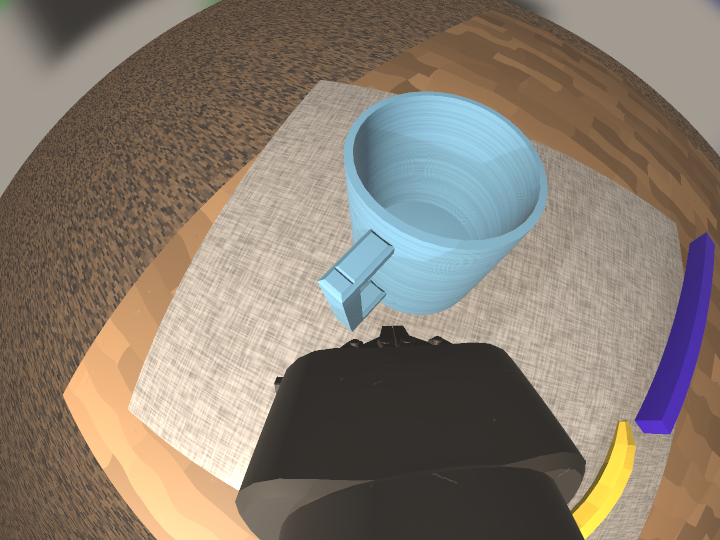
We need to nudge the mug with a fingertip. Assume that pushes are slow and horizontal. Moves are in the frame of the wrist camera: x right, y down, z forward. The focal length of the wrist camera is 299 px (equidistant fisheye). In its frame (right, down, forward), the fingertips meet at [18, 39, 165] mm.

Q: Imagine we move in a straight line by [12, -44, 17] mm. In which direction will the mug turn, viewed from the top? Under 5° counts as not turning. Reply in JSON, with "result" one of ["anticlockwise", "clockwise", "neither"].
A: {"result": "neither"}
